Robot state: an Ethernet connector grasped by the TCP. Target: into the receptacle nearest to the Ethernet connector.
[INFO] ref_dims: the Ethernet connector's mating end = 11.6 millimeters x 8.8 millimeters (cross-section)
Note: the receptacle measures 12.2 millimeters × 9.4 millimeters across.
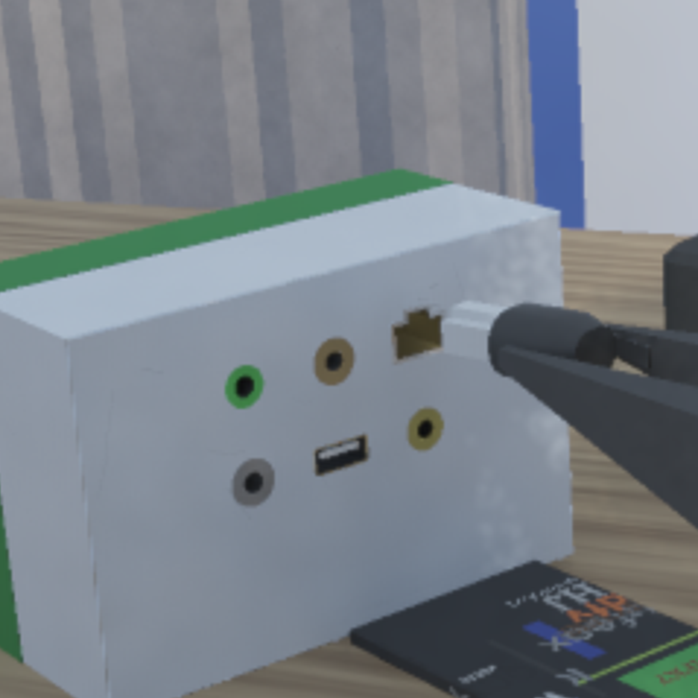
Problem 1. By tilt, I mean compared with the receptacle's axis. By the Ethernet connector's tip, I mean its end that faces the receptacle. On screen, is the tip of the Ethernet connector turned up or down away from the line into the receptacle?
down
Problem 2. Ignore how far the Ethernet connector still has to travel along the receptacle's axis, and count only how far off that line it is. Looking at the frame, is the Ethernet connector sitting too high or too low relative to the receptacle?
Too high
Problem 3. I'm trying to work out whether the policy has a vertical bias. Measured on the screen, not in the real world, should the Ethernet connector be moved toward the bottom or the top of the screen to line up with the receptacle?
Bottom
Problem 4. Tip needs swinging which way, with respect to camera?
Away from the camera.
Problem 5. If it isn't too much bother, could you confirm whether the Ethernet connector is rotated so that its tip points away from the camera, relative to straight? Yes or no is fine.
No
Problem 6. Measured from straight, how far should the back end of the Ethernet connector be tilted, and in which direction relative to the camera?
7°, toward the camera
